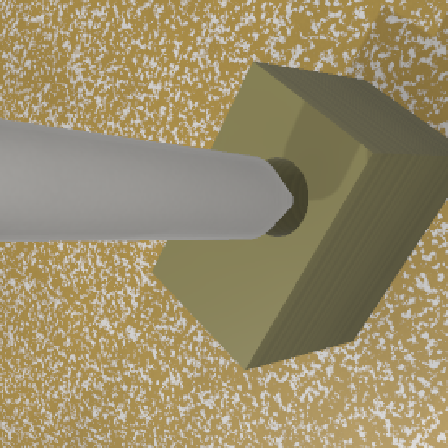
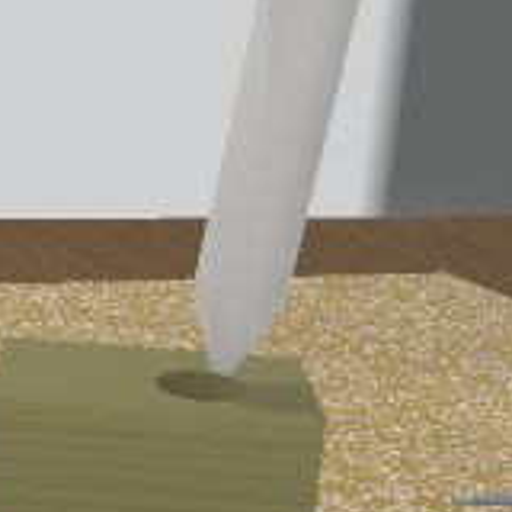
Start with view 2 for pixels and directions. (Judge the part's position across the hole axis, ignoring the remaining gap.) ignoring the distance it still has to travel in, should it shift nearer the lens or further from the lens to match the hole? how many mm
further from the lens, 4.2 mm
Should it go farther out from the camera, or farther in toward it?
Farther out from the camera, 4.2 mm.
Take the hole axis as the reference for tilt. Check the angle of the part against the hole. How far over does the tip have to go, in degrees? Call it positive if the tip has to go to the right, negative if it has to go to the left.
+7°
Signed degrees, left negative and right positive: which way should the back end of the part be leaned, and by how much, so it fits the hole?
-7°
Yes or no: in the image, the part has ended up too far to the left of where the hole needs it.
No
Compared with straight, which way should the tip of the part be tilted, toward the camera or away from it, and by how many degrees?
Toward the camera, 3°
